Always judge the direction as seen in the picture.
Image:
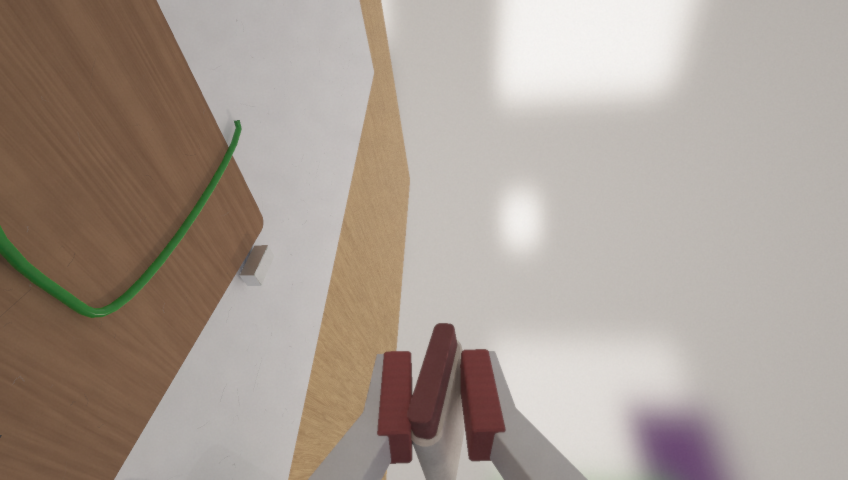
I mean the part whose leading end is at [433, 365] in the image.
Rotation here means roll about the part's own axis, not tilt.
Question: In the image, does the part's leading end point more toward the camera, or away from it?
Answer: toward

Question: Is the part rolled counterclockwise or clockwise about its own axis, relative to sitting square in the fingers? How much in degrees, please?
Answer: 17 degrees clockwise
